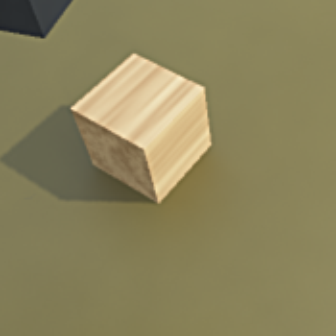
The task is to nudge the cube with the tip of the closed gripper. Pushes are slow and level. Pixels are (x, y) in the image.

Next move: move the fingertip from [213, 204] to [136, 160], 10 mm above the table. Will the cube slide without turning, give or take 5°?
No.
